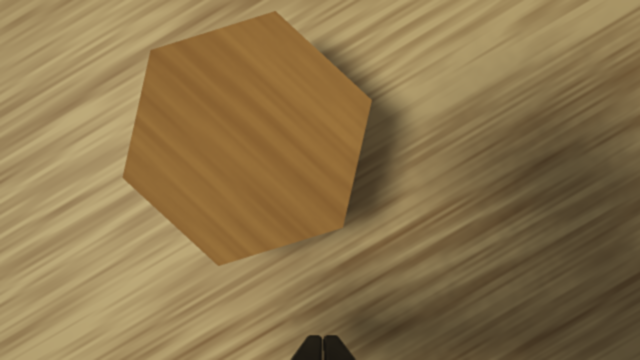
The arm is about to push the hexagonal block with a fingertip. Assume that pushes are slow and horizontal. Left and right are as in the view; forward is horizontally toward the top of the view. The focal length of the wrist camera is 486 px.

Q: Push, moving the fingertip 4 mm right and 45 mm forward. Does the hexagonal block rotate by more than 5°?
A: Yes

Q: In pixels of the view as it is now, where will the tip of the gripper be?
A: (337, 178)

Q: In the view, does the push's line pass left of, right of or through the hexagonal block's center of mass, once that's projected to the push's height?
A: Right of it
